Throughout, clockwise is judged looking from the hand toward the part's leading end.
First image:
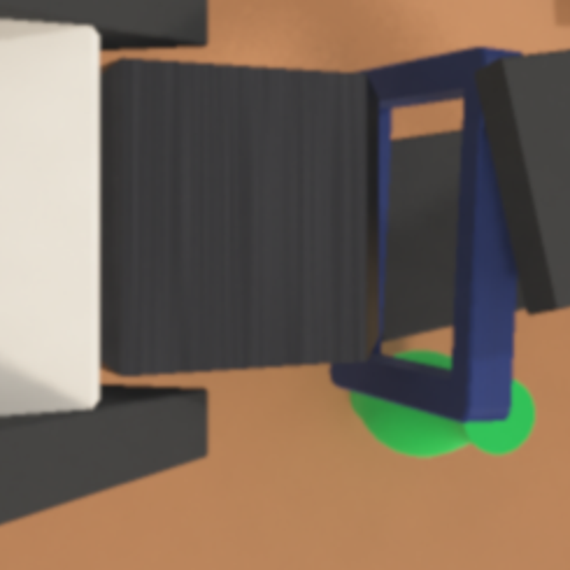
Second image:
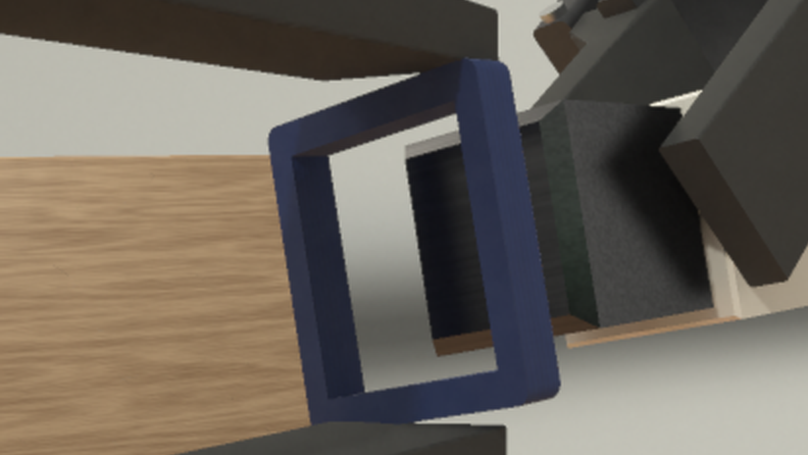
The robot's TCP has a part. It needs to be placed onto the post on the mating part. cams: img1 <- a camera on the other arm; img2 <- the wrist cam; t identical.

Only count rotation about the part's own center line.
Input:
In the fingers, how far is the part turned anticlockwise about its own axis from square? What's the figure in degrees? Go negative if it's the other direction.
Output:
8
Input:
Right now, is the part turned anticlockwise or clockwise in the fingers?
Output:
anticlockwise
